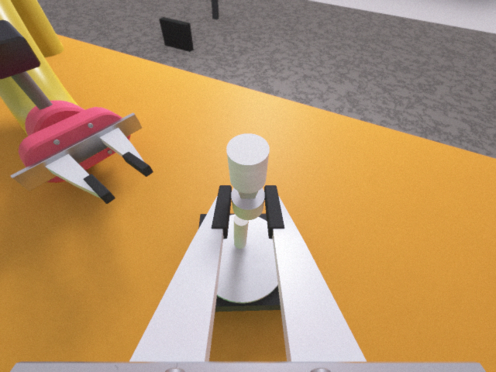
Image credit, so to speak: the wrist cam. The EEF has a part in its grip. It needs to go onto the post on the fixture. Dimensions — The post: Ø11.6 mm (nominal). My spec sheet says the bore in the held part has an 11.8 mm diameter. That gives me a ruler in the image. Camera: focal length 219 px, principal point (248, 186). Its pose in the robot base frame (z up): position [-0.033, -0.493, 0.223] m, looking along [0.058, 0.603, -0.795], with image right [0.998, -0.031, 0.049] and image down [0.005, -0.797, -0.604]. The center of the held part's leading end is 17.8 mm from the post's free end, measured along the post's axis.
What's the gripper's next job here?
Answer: Swing the part's upper end 3° to the right and 4° further from the camera, pivoting on its lower end. Move the part 4.1 mm to the left. Then push it straight on.

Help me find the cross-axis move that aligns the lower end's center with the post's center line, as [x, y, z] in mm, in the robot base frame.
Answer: [-4.2, -0.1, 0.0]

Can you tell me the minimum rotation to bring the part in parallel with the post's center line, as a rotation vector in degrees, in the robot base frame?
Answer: [-3, 3, 0]

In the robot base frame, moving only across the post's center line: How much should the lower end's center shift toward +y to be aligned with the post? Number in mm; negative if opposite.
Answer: -0.1

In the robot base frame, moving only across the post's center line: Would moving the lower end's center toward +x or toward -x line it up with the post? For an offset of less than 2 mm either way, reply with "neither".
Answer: -x

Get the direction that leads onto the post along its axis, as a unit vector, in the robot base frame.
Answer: [0.00, 0.00, -1.00]
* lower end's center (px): (247, 206)
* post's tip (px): (241, 218)
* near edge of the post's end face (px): (240, 225)
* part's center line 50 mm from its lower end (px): (247, 159)
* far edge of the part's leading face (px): (248, 193)
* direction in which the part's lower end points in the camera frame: [0.00, 0.56, 0.83]
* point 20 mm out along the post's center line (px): (242, 204)
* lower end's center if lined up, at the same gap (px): (242, 206)
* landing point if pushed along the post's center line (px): (246, 218)
